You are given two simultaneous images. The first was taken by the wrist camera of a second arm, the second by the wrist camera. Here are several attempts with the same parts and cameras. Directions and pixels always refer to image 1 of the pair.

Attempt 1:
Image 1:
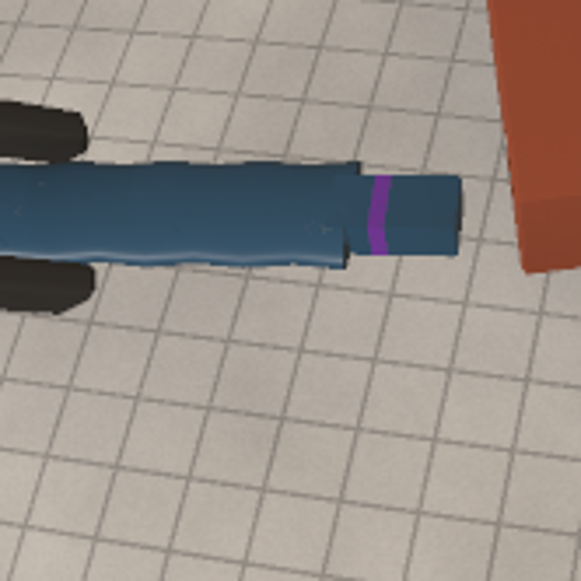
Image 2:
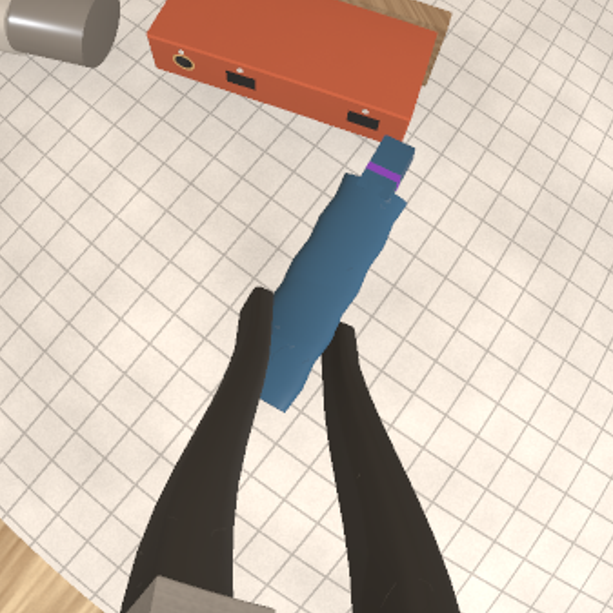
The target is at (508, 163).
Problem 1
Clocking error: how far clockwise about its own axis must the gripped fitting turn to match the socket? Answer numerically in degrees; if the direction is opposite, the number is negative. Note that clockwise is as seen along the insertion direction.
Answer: 7
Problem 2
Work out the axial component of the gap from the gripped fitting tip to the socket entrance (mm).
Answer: 8

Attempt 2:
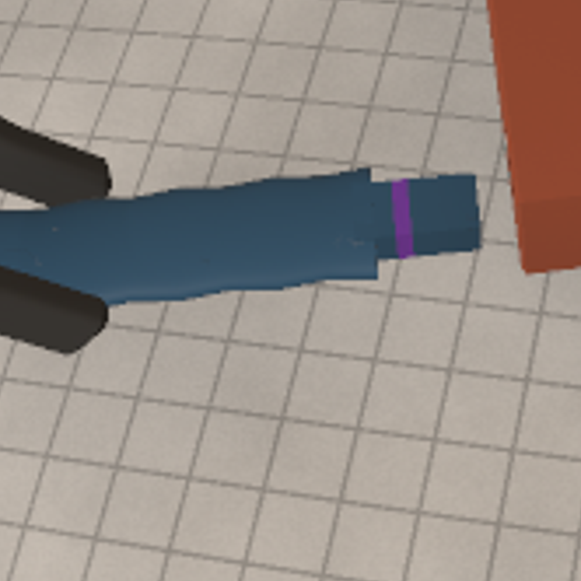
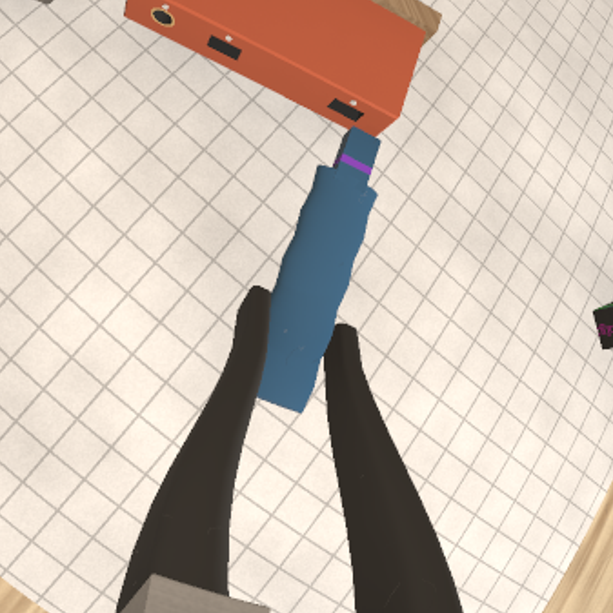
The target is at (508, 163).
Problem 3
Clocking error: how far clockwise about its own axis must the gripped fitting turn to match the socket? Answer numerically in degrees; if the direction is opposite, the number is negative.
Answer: 0
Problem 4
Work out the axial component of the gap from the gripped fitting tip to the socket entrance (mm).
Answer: 6

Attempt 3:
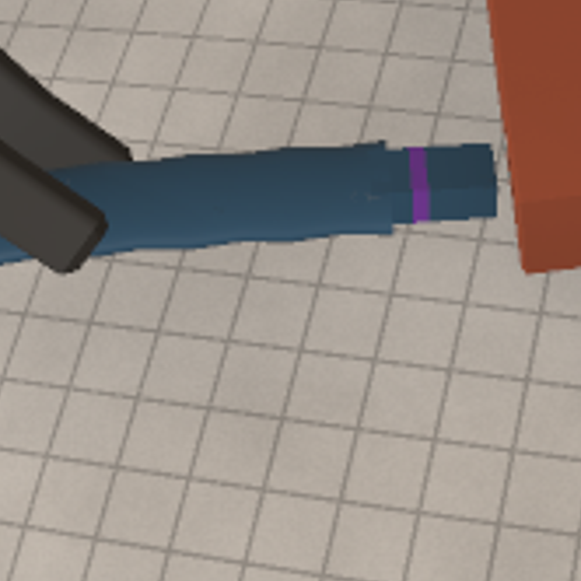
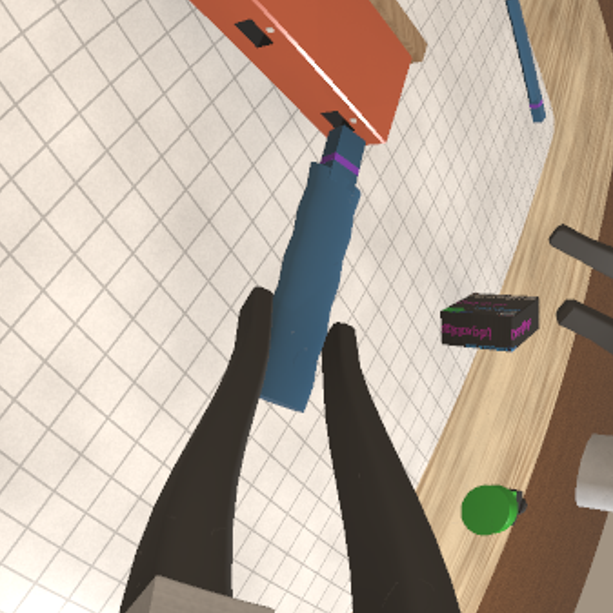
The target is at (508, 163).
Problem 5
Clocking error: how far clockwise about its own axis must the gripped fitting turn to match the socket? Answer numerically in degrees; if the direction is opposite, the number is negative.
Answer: 13
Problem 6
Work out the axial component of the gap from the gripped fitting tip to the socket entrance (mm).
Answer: 3

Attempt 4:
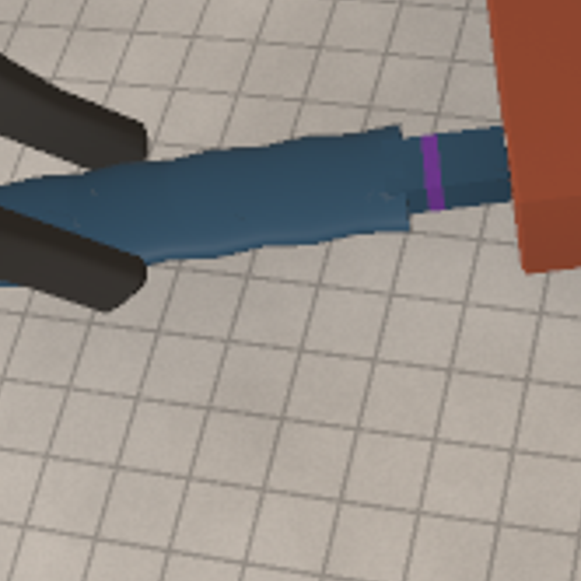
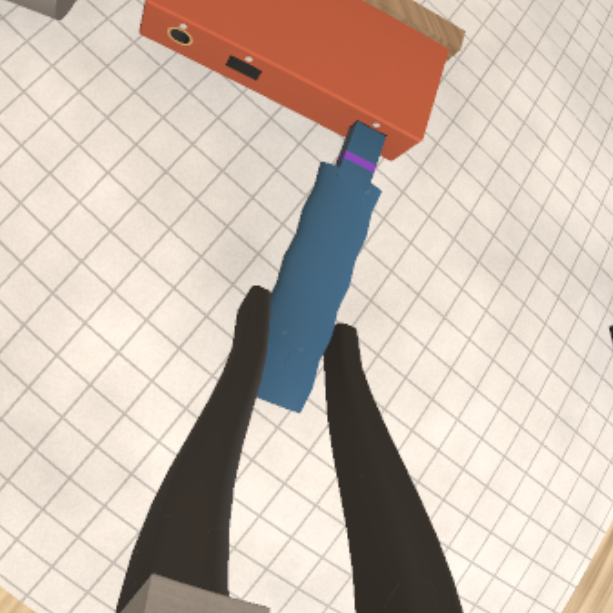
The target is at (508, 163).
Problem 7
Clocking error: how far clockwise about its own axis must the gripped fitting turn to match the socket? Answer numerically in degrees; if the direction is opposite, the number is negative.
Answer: 0
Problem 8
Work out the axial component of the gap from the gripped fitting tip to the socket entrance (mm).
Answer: 0
